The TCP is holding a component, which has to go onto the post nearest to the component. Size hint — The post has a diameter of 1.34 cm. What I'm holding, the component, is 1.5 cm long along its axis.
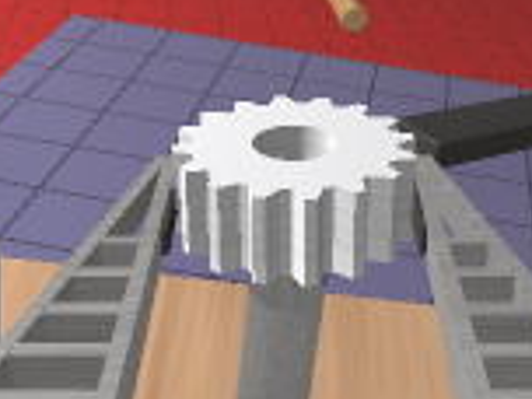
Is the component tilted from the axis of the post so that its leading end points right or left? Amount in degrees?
7 degrees right

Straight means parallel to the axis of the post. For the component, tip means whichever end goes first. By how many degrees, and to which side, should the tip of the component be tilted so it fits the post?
7° to the left

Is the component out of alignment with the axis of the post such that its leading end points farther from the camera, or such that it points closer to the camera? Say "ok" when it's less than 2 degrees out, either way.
ok
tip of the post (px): x=287, y=289
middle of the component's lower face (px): x=294, y=222
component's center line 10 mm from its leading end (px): x=294, y=169
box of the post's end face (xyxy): [248, 267, 324, 311]
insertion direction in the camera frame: [-0.11, 0.90, 0.42]
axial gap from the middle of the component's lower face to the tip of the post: 12.8 mm
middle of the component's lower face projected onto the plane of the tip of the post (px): x=285, y=285
